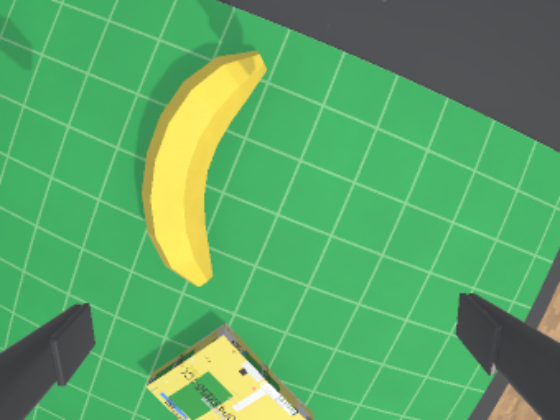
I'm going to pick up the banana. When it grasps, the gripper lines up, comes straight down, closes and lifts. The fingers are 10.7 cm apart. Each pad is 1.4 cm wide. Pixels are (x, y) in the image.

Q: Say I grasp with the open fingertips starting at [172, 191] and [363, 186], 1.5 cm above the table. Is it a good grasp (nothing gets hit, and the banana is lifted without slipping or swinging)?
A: No
